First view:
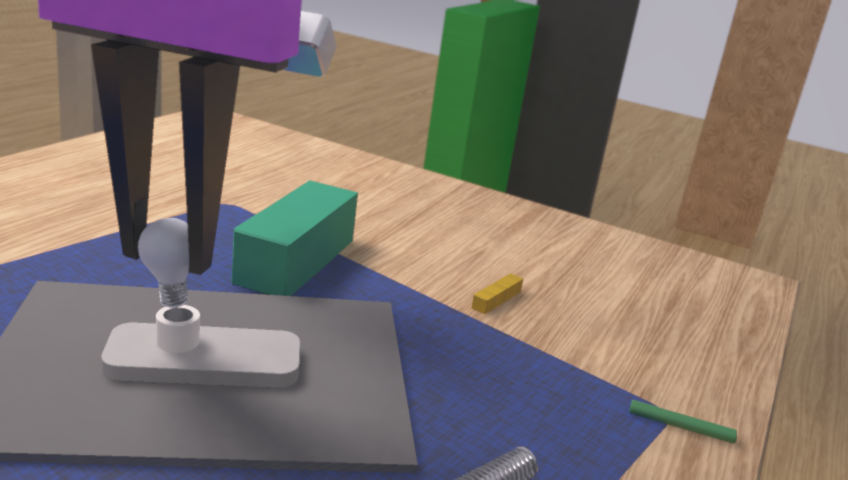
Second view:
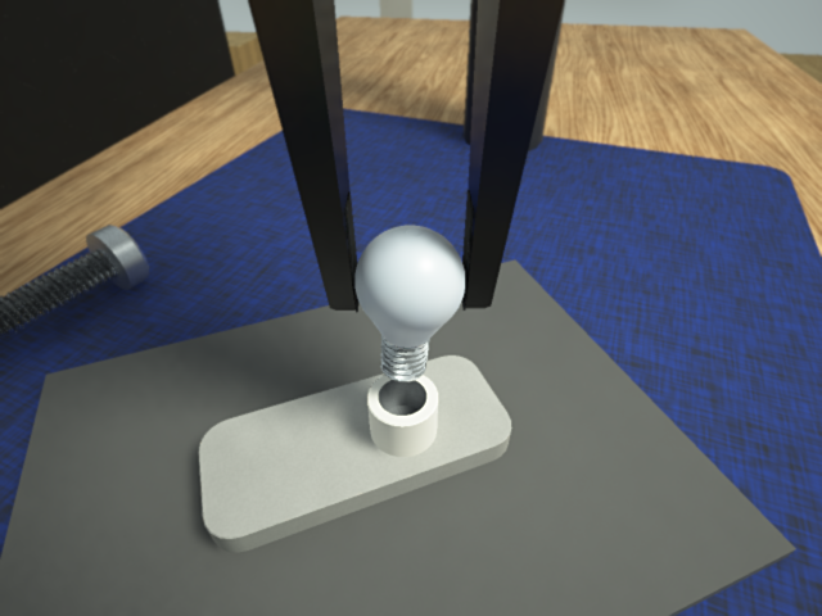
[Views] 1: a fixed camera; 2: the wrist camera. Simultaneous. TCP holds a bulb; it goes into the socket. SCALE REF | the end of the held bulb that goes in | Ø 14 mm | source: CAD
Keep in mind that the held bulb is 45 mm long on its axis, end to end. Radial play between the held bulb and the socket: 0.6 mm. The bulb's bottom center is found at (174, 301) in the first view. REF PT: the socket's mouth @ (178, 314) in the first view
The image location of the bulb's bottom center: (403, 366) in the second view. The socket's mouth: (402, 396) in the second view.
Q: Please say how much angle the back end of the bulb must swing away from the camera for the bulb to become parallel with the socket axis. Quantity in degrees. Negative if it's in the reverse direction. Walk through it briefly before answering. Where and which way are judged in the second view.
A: If it were straight, the bulb would be seen about 43° from end-on
It's seen about 46° from end-on
Its back end leans 46 - 43 = 3° farther from the camera, so its bottom points closer to the camera
Answer: -3
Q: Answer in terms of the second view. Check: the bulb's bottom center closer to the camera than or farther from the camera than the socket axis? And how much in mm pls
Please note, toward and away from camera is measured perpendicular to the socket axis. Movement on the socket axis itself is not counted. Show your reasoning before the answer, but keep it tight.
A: The second view: bottom at (403, 366), socket at (402, 396)
The first view: bottom at (174, 301), socket at (178, 314)
Let g be the gap along the axis, d the offset away from the second view's camera, and s the offset to the right in the second view
s ≈ 0.5 mm
In the second view it looks 8.7 mm out along the axis: 0.64 g + 0.77 d = 8.7
In the first view it looks 6.7 mm out along the axis: 0.87 g - 0.45 d + 0.23 s = 6.7
Solving: g = 9.4 mm, d = 3.5 mm
Answer: farther, 3.5 mm
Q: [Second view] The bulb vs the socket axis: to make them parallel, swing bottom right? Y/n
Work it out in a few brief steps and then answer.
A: Bottom at (403, 366)
30 mm back along its center line: (409, 284)
If it were straight, that would be at (401, 288)
The difference has a component of 9.0 px right
At about 3.81 px/mm, that's 9.0 / 3.81 = 2.4 mm
Its back end leans asin(2.4 / 30) = 5° that way, so its bottom points left
Answer: yes
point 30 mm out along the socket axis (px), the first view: (179, 263)
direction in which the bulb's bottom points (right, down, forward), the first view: [-0.05, 0.90, 0.44]
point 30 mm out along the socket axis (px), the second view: (400, 323)
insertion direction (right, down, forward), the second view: [0.01, 0.76, 0.65]
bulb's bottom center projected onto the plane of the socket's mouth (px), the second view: (403, 387)
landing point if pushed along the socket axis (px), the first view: (174, 317)
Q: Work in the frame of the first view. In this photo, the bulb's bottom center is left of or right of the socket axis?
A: left
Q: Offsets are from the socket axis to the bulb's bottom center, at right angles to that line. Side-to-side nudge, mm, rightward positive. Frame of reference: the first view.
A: 2.0 mm
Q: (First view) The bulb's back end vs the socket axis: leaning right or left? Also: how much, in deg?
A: left, 5°
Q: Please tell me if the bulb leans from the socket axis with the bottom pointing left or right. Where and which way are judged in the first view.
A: right
